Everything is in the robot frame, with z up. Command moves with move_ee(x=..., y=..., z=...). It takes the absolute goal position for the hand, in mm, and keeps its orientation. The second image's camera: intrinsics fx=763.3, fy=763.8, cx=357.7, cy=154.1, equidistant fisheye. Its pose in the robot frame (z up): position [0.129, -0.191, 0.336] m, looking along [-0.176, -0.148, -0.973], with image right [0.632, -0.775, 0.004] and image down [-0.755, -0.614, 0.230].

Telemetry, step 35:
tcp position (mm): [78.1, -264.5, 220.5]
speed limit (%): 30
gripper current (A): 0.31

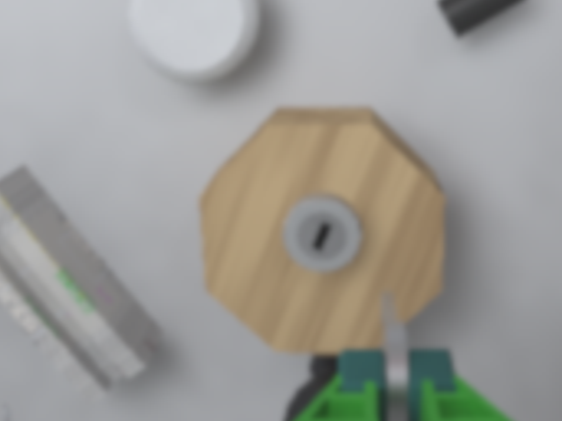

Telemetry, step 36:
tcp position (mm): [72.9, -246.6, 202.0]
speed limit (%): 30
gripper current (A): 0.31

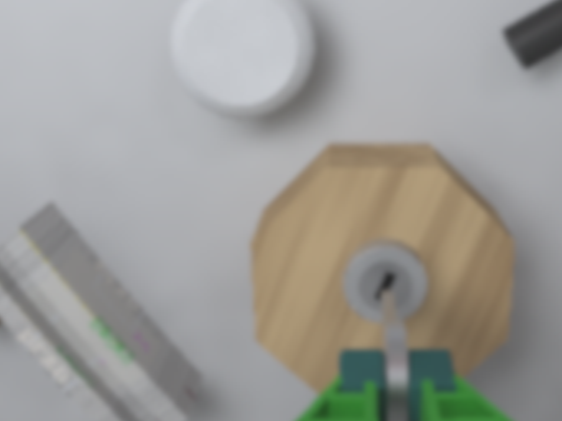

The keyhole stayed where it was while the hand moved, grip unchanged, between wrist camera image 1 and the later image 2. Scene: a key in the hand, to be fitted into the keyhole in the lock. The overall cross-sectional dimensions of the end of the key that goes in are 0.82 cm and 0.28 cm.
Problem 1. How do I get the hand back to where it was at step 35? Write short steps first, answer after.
Now at [72.9, -246.6, 202.0]
Move by [5.2, -17.9, 18.5]
x: 72.9 + 5.2 = 78.1
y: -246.6 - 17.9 = -264.5
z: 202.0 + 18.5 = 220.5
So: move_ee(x=78.1, y=-264.5, z=220.5)
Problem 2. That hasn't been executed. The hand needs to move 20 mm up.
move_ee(x=72.9, y=-246.6, z=222.0)
